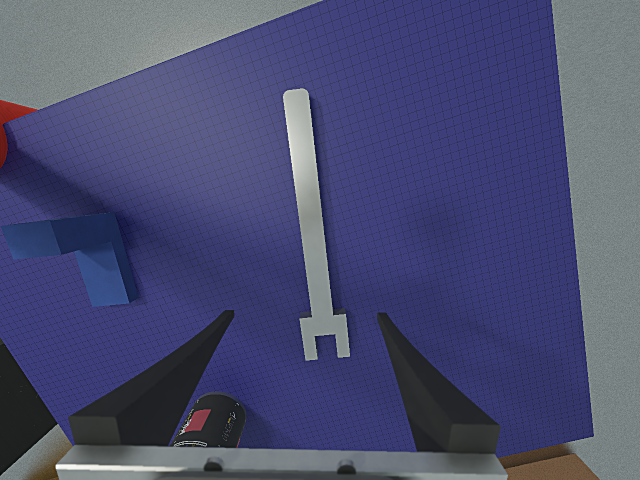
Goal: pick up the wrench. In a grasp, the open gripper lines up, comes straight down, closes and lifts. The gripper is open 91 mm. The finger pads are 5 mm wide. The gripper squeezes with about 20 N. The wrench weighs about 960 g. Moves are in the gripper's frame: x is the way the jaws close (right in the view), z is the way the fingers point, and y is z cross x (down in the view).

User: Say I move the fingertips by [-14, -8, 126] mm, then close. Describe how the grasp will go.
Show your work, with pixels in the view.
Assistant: Open fingertips: [260, 249] and [341, 250]
Their height above the table: 7 mm
Way in: clear.
The fingers overlap it by 7 mm from their tips.
Width at the pads: 25 mm
Once gripped, the pads press on it about 5° from head-on.
Weight: about 960 g
Center of mass: [315, 250], 1 mm horizontally from the middle of where it's gripped
The pads can hold that.
Answer: It's held firmly, and lifts cleanly.

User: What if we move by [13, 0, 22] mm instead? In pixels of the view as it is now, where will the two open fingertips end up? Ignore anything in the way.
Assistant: [263, 298] and [389, 300]

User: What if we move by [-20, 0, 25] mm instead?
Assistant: [219, 295] and [342, 297]

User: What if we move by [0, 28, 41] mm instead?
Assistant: [253, 318] and [364, 320]

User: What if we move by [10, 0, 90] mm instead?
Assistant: [276, 267] and [368, 268]

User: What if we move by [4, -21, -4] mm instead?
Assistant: [236, 284] and [387, 286]

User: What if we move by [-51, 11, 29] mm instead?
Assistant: [182, 305] and [301, 307]

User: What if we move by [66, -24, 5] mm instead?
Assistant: [338, 276] and [482, 278]
